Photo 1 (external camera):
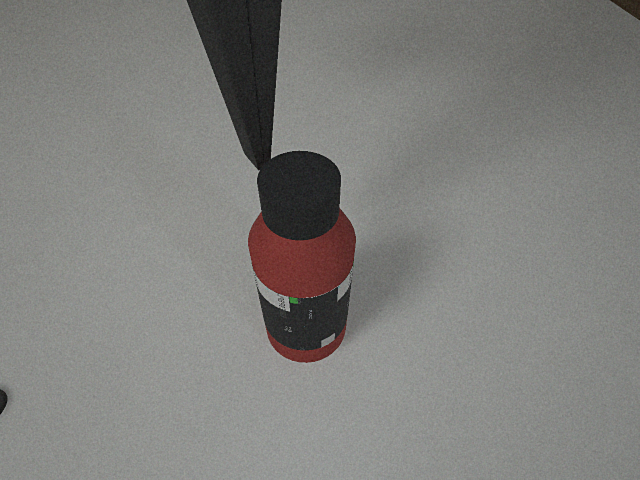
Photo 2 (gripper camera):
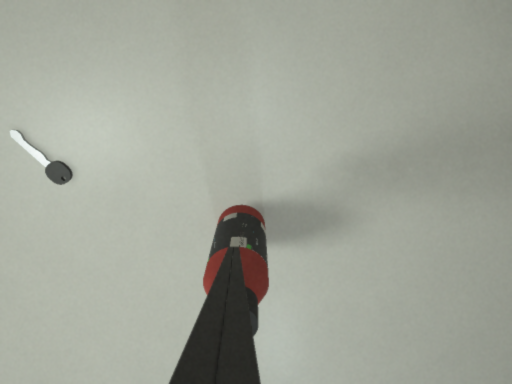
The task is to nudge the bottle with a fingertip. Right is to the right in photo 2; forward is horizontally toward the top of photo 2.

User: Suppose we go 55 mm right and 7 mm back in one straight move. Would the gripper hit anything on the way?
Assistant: No.
